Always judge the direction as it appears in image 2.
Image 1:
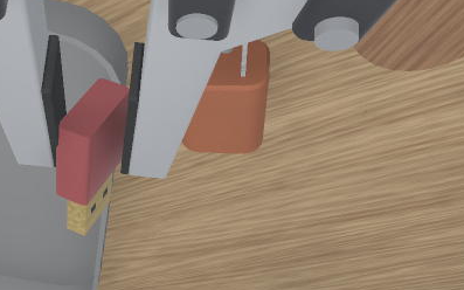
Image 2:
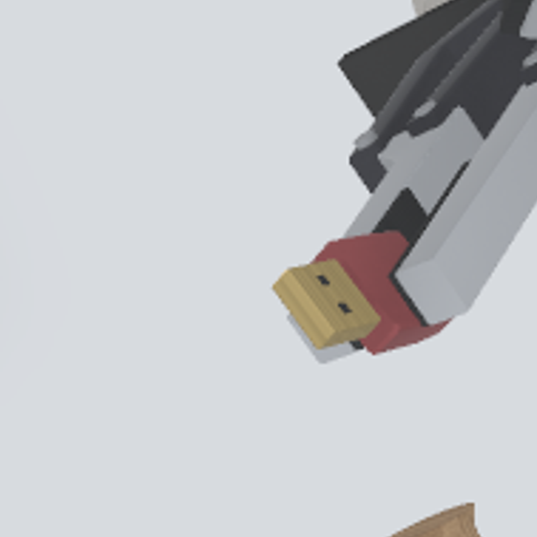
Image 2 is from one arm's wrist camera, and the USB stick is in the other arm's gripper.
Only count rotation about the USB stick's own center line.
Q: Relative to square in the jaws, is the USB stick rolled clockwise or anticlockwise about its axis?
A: Anticlockwise
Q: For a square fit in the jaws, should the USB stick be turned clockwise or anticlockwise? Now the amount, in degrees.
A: Clockwise, 23 degrees
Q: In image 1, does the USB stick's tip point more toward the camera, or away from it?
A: Away
